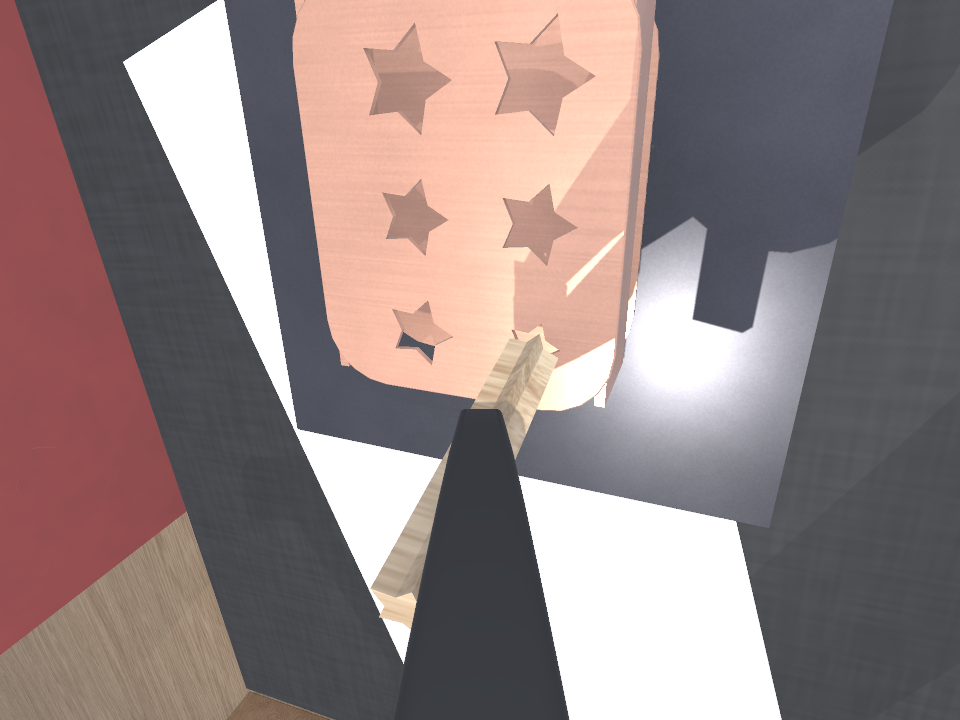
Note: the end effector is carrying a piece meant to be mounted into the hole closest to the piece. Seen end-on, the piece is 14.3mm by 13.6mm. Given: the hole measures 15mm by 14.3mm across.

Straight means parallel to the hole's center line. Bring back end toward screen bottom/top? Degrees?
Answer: Toward screen top, 11.5°
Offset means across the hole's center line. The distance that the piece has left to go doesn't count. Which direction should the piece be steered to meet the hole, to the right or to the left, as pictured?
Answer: It should be steered to the left.
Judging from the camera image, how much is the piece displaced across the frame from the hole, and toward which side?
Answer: 0.9 mm toward the right
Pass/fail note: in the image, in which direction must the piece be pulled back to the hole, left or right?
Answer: Left
